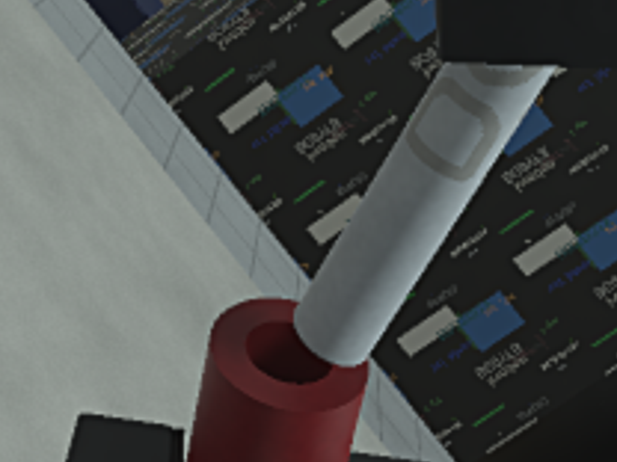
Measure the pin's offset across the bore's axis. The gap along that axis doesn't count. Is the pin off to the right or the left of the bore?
It's off to the right.

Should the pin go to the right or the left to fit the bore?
It should go to the left.

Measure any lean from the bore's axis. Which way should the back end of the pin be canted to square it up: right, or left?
It should be canted left.

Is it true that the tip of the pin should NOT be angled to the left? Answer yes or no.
yes
